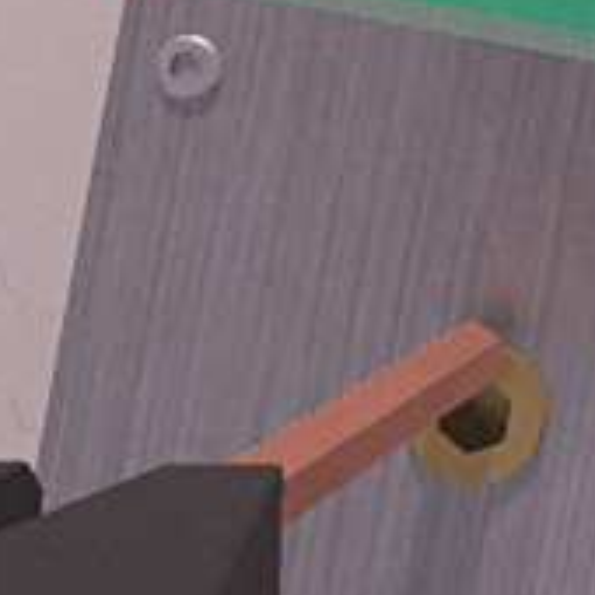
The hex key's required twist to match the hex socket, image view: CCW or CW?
CW
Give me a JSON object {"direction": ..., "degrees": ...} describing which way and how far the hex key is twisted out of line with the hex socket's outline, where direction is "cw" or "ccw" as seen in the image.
{"direction": "ccw", "degrees": 9}
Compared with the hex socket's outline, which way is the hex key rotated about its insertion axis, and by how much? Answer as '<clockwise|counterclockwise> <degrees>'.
counterclockwise 9
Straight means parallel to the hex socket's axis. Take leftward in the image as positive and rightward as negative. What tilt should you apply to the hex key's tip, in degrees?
5°
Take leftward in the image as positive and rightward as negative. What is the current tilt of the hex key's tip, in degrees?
-5°
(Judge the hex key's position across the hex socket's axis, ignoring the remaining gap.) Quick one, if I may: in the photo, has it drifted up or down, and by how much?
Up, 4.4 mm
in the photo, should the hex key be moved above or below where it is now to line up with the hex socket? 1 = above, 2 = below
2
